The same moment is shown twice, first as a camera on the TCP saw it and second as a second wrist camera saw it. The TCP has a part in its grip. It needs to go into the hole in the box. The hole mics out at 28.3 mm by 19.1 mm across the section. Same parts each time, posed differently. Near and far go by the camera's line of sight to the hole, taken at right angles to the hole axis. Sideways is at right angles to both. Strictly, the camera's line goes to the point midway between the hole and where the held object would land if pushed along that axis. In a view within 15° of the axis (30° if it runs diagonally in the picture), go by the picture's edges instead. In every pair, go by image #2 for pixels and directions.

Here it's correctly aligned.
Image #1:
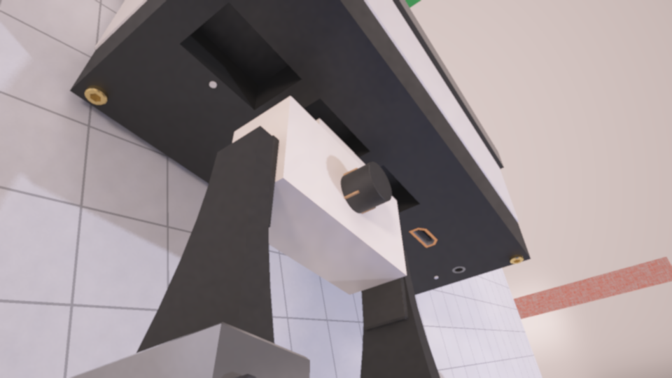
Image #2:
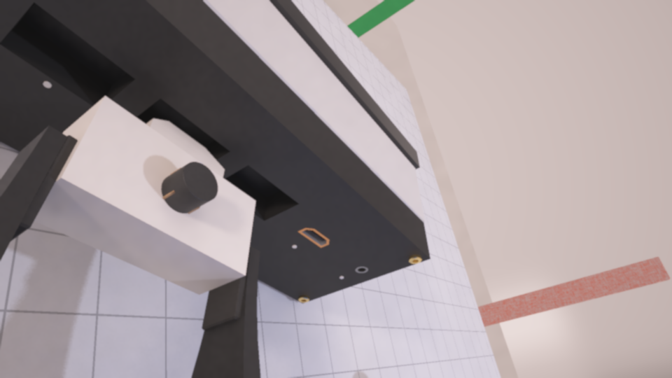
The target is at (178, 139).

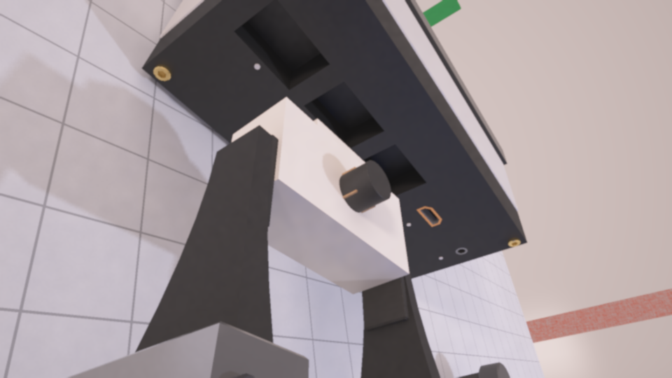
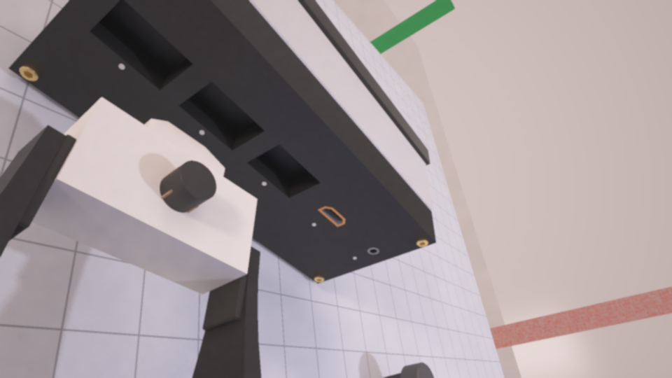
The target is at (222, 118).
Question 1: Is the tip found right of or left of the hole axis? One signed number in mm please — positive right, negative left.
-11
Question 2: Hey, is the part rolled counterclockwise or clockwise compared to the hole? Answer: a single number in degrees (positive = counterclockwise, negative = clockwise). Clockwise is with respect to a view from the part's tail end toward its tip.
+2
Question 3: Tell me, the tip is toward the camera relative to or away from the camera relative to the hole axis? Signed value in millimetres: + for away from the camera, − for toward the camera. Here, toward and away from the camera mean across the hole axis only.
-7
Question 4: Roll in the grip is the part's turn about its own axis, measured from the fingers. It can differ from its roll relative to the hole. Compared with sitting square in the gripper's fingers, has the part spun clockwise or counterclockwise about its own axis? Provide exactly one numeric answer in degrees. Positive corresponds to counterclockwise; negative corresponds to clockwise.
+2
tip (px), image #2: (178, 141)
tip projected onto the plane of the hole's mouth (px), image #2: (198, 93)
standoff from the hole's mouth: 27 mm

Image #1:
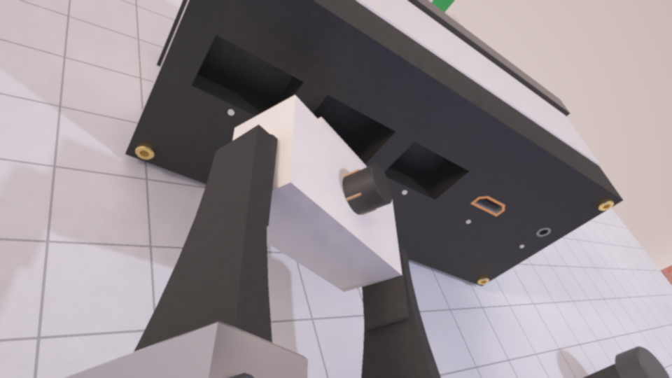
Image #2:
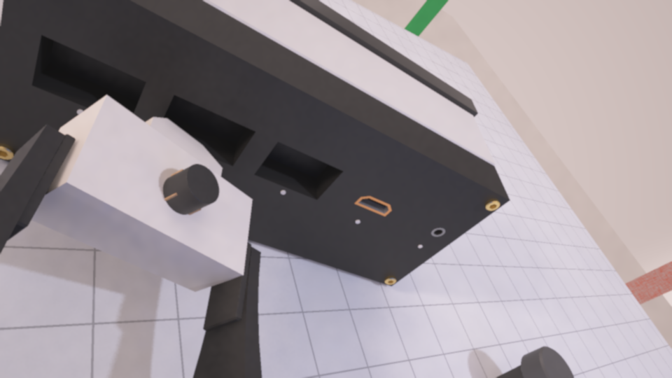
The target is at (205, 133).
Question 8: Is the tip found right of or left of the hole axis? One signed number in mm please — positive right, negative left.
-9
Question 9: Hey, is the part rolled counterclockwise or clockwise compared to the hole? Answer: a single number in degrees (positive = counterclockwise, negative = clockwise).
-23
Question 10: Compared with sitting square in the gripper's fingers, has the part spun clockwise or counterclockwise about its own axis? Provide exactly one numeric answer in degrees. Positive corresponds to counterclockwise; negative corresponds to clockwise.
-3
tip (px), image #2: (175, 138)
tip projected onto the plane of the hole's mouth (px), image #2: (178, 128)
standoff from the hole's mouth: 5 mm

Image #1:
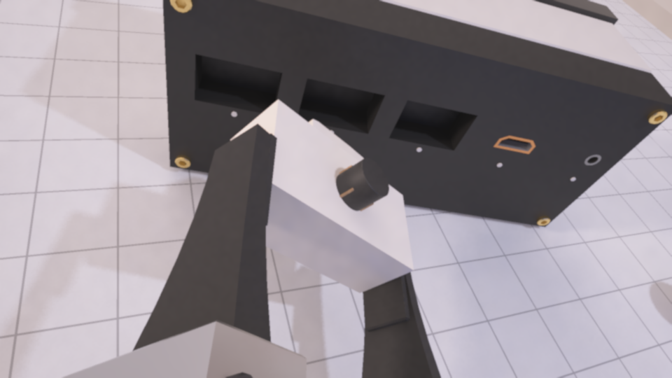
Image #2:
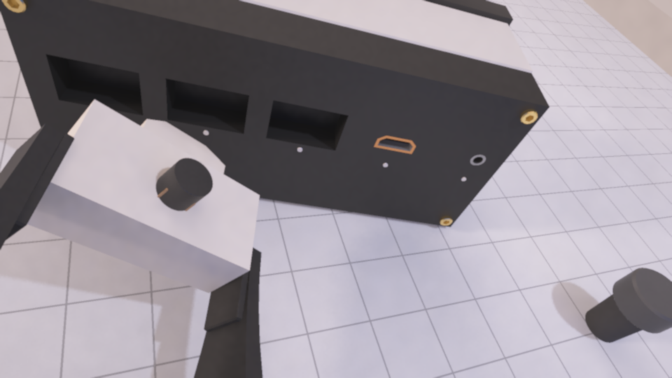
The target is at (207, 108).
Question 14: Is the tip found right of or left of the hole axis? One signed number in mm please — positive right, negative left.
-6
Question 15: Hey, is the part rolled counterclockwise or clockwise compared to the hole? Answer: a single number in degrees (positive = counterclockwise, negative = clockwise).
-32
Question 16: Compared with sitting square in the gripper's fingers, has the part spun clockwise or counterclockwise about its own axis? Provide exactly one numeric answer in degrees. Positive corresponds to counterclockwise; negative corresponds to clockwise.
+7
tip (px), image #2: (178, 141)
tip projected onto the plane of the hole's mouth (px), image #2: (190, 104)
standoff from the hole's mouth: 19 mm

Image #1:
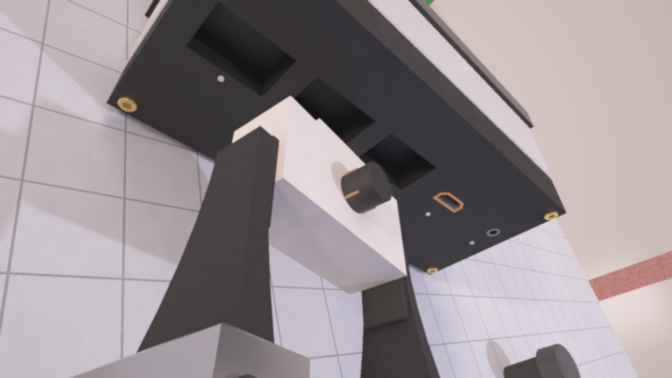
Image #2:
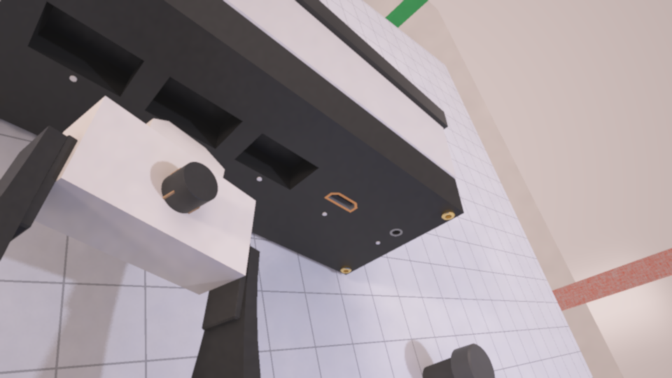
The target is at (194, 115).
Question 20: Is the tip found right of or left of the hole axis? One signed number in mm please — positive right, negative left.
-3
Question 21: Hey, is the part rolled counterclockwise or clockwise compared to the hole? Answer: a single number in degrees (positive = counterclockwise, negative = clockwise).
-11
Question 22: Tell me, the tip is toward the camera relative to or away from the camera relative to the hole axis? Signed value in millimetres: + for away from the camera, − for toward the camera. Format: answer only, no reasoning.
0
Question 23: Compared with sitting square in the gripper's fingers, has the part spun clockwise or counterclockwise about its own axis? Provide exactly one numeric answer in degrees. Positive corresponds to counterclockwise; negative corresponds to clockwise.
0
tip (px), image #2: (178, 141)
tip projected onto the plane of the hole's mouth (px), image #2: (187, 112)
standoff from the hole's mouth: 15 mm
